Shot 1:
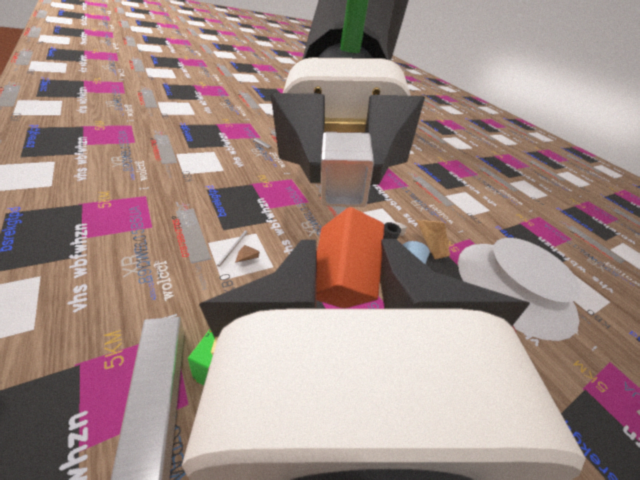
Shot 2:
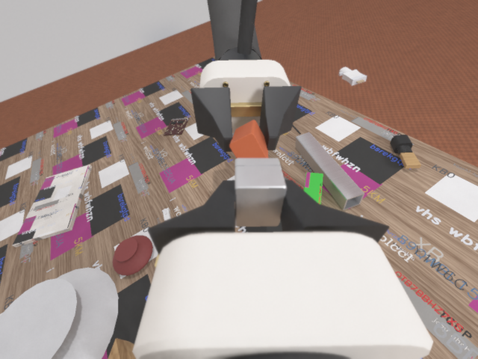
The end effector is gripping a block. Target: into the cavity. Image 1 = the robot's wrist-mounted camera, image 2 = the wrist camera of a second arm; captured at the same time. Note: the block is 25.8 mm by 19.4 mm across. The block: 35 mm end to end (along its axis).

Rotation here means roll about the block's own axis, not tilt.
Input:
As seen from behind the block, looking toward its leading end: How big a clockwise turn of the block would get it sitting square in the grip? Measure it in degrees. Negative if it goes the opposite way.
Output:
-29
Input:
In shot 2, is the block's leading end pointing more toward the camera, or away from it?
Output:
toward
